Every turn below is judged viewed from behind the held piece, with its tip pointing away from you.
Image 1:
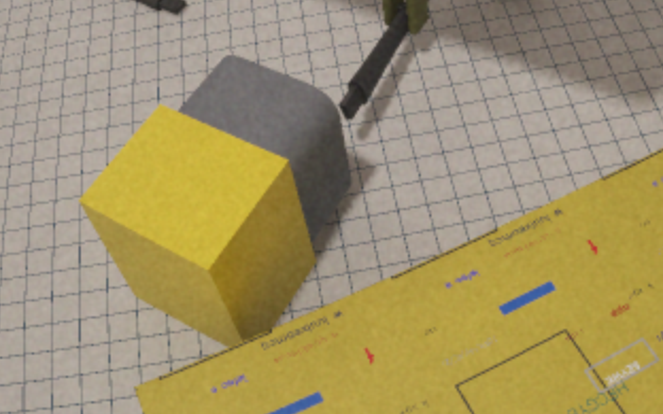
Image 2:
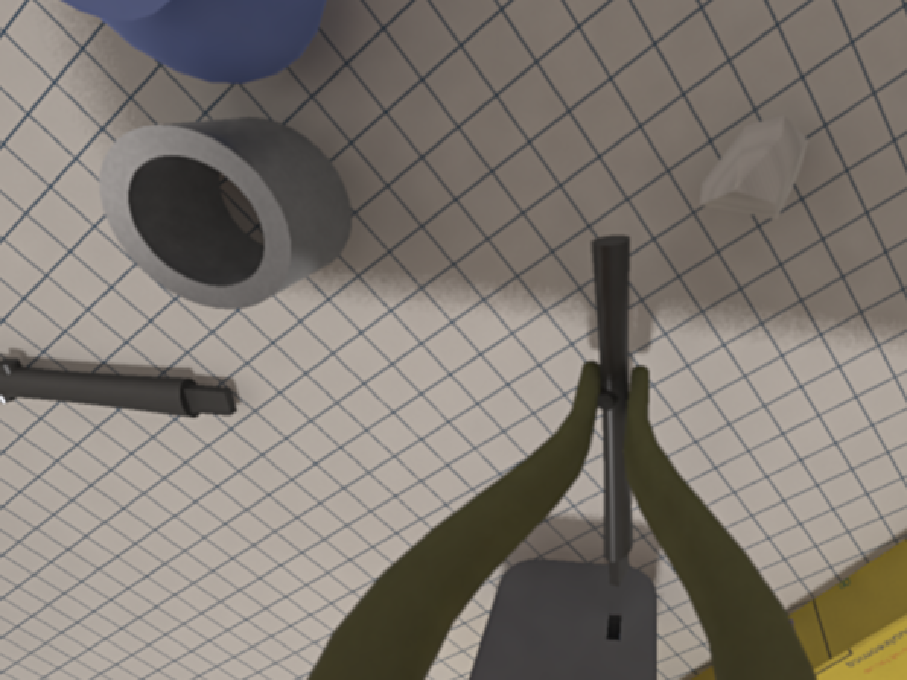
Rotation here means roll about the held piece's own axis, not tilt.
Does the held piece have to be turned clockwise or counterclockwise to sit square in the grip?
counterclockwise
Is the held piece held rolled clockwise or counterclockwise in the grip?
clockwise
